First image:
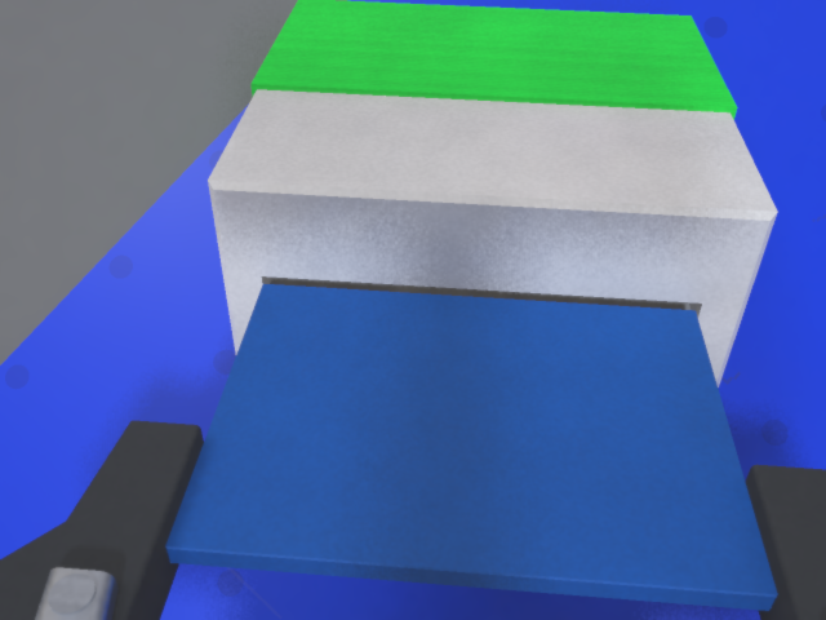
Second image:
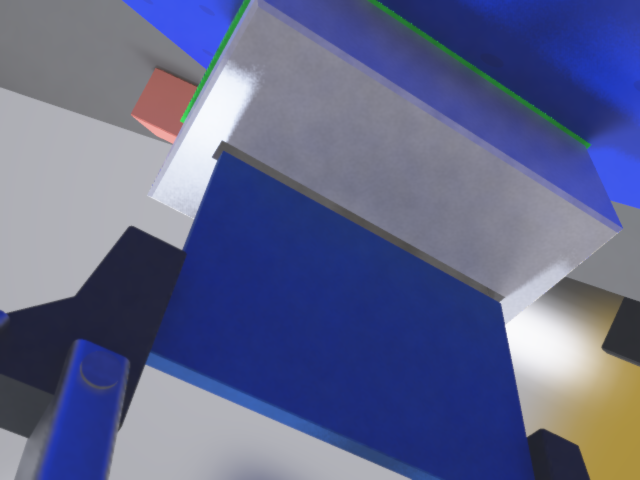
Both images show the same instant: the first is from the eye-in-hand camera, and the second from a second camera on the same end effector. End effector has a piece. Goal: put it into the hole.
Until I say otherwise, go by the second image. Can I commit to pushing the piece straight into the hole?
Yes. It's lined up and straight, so slide it straight in.
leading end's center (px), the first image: (475, 303)
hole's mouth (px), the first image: (478, 301)
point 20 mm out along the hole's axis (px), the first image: (474, 387)
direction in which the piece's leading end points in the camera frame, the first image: [0.08, -0.62, 0.78]
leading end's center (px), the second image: (367, 236)
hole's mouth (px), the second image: (367, 231)
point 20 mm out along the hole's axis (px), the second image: (364, 298)
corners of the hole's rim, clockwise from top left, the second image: (221, 139), (505, 297), (490, 309), (211, 157)
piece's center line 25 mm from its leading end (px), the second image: (364, 323)
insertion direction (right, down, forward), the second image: [0.08, -0.62, 0.78]
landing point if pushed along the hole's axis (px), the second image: (368, 233)
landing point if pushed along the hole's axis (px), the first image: (475, 299)
